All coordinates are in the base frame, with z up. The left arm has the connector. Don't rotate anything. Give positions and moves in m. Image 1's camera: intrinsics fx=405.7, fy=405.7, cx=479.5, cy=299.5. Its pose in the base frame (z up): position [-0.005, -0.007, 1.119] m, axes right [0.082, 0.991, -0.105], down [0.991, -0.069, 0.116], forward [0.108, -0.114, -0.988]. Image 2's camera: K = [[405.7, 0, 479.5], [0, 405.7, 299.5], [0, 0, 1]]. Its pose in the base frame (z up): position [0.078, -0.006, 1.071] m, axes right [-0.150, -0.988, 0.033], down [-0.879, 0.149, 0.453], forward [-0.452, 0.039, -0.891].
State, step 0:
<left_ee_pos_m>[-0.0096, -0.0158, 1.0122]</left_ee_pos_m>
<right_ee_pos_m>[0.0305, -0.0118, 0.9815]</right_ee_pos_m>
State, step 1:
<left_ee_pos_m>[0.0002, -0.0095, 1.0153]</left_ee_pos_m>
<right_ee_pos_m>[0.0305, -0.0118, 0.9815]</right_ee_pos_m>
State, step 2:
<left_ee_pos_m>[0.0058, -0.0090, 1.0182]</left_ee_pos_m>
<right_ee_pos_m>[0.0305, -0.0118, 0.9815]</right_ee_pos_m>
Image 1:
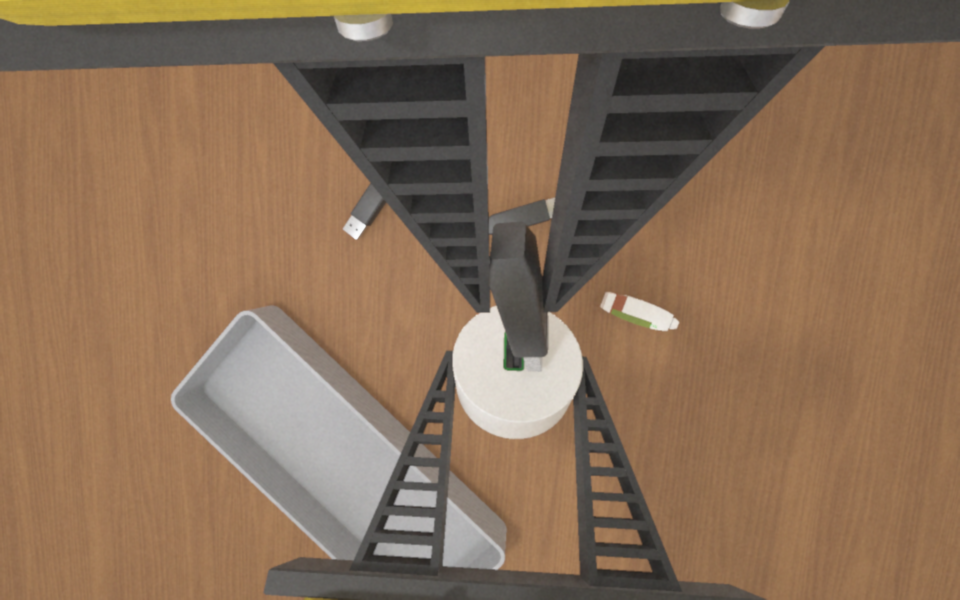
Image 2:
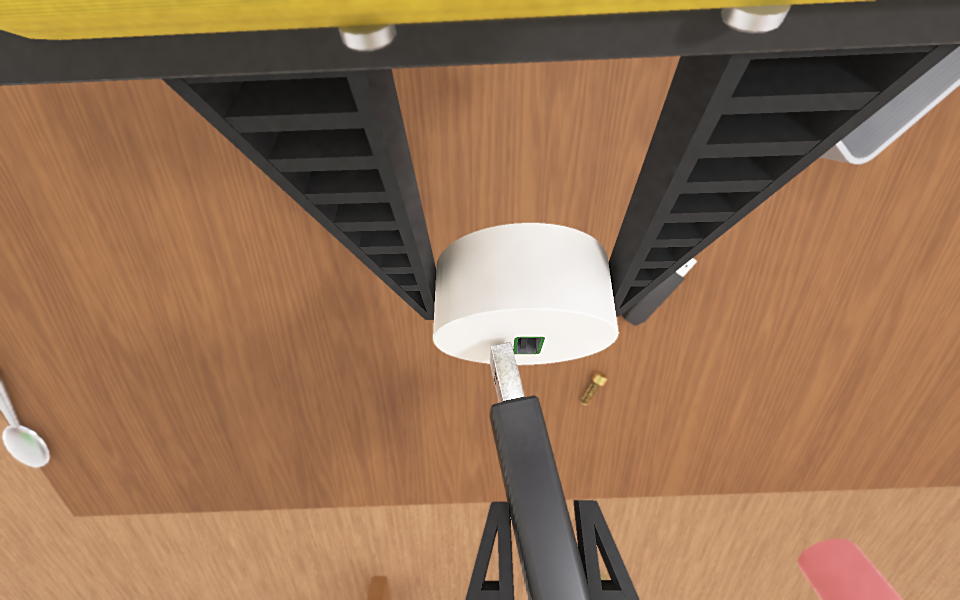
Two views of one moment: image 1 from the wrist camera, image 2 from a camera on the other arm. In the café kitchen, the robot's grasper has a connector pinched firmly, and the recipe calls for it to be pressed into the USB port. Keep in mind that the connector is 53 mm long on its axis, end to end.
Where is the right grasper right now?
[0.0305, -0.0118, 0.9815]
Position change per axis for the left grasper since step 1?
[0.0056, 0.0005, 0.0029]
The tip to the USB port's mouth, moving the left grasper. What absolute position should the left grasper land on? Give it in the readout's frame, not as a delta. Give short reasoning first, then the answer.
Now at [0.0058, -0.0090, 1.0182]
Move by [-0.0010, -0.0066, -0.0020]
x: 0.0058 - 0.0010 = 0.0048
y: -0.0090 - 0.0066 = -0.0156
z: 1.0182 - 0.0020 = 1.0162
Final answer: [0.0048, -0.0156, 1.0162]
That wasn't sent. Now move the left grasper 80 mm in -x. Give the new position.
[-0.0742, -0.0090, 1.0182]
